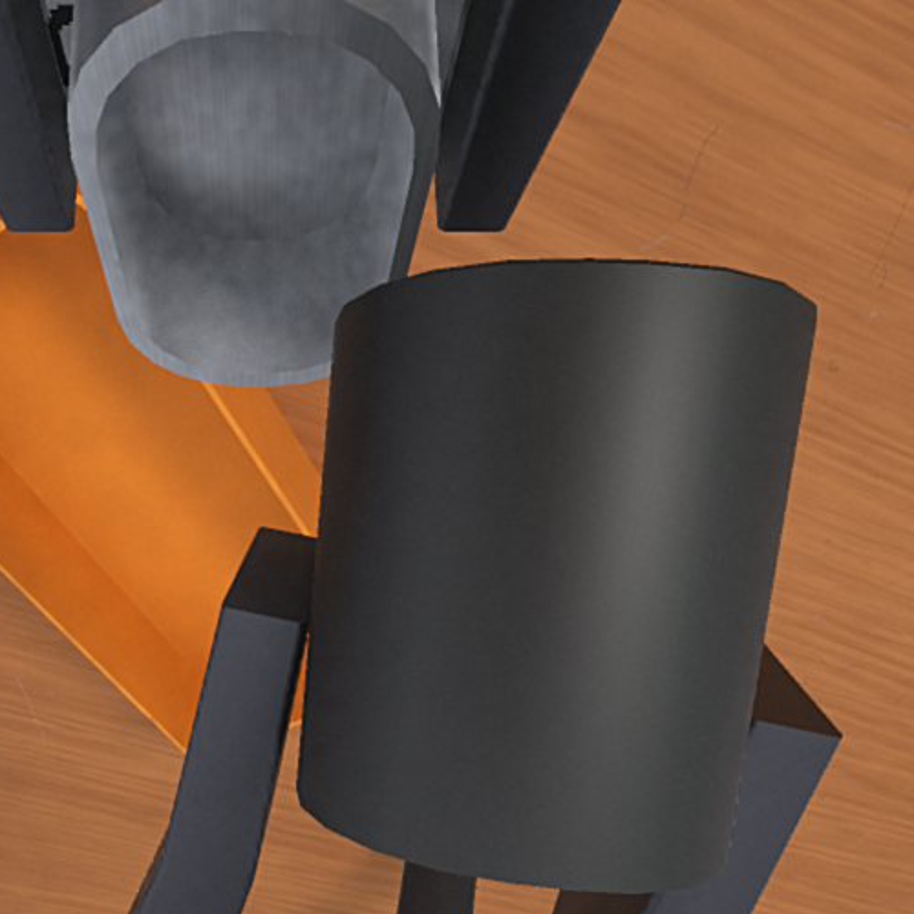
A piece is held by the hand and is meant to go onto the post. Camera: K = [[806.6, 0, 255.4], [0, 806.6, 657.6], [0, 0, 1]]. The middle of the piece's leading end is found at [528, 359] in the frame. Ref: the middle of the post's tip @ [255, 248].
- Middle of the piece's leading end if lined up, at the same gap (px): [255, 357]

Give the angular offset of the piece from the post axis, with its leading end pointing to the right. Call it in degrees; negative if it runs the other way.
8

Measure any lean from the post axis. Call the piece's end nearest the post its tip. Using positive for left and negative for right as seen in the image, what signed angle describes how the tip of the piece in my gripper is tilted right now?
-8°
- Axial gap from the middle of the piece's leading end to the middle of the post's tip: 9 mm

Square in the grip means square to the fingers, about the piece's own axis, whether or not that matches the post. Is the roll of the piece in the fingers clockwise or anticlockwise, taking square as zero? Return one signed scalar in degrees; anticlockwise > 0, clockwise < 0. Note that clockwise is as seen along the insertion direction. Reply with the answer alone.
1

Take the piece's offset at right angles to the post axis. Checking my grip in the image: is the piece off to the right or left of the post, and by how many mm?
Right, 19 mm

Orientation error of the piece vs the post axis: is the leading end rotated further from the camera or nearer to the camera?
Nearer

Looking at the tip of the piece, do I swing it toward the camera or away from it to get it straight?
Away

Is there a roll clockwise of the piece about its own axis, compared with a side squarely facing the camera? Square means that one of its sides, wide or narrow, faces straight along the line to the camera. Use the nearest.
Yes

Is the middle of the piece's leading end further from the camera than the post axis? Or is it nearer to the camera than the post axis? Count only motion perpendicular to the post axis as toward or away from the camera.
Further

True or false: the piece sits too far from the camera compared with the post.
True

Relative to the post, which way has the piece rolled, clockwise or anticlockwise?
Anticlockwise
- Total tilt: 21 deg
